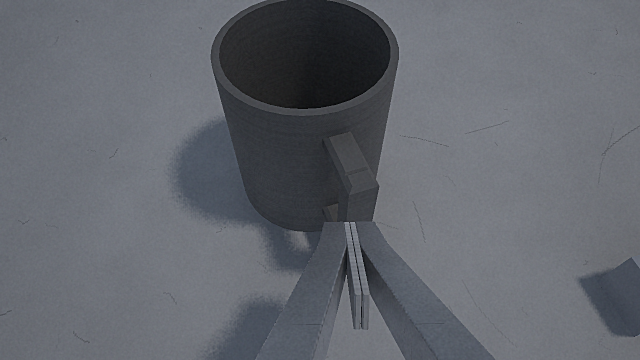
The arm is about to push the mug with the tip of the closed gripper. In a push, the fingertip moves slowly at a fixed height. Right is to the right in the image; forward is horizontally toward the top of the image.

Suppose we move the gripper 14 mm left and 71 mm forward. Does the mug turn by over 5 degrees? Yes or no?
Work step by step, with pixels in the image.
The push goes from (349, 235) to (310, 87).
In the image, it goes mostly up.
The center of mass is at (311, 138). Projected to the push's height, it's at (310, 78).
The push's line passes through the center of mass.
Pushing up, through the center of mass, slides it with almost no turn.
Answer: No

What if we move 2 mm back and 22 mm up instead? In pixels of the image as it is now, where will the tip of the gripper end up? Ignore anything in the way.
(353, 207)

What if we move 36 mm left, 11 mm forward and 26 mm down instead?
(253, 241)
